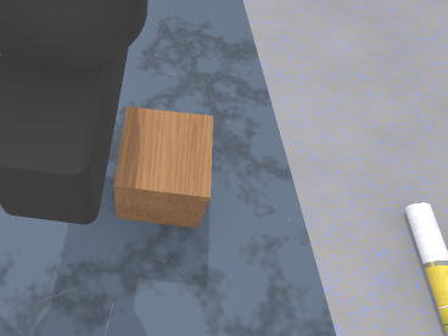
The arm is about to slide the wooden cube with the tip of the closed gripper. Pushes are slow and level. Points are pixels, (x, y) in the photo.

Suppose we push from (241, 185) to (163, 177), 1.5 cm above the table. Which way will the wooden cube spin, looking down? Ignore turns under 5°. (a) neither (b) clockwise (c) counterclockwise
a
